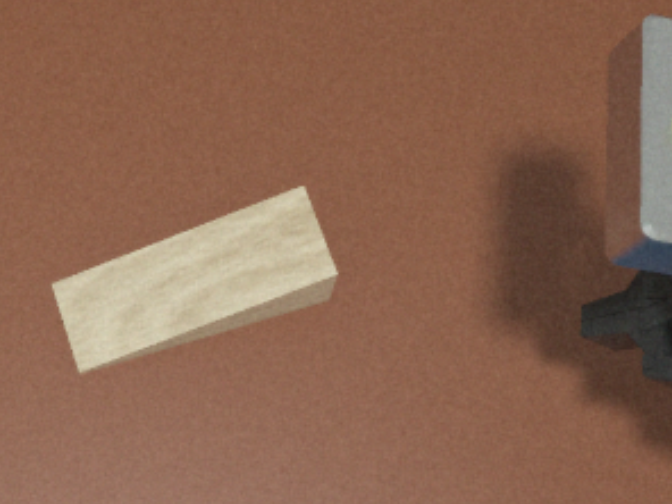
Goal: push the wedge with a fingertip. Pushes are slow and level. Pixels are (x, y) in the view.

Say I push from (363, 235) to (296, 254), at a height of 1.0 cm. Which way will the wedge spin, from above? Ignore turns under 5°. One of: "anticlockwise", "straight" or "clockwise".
straight
